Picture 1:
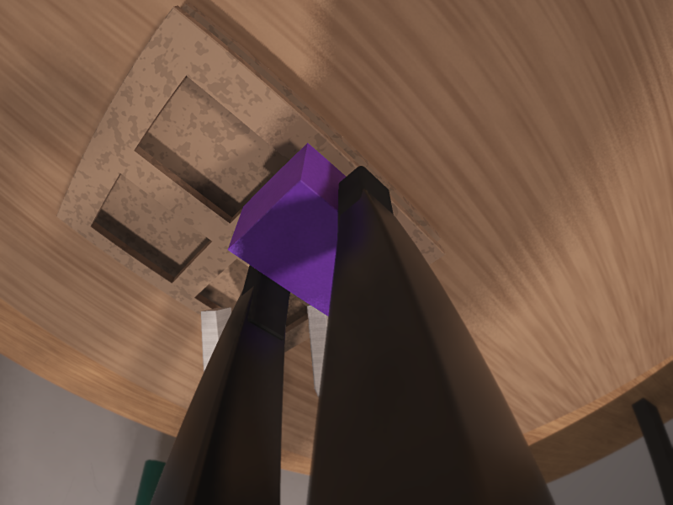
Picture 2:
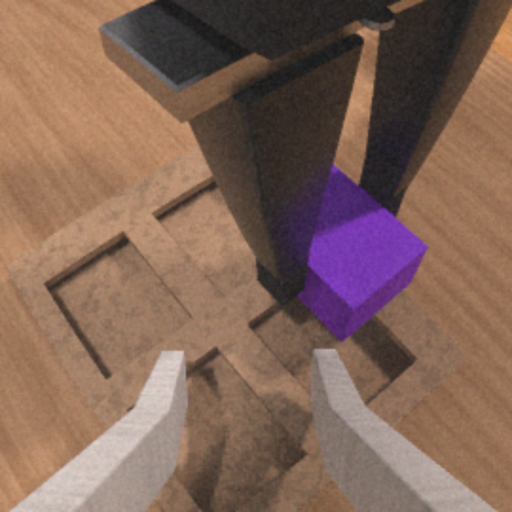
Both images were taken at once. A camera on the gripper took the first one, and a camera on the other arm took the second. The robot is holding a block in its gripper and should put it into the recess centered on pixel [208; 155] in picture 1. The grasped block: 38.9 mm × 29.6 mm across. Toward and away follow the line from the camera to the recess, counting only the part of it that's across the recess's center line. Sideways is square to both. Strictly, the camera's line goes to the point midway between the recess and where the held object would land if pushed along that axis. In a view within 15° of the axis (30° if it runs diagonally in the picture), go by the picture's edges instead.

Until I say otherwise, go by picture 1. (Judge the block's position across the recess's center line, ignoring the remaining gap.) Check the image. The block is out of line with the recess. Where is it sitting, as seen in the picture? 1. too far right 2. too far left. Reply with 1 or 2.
1
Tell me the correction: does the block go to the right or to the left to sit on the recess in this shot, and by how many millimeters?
To the left, 39.3 millimeters
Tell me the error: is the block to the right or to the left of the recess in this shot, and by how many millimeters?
To the right, 39.3 millimeters
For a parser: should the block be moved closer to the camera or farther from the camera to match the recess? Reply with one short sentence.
It should be moved closer to the camera.
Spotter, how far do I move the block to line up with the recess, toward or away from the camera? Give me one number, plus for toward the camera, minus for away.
+2.8 mm
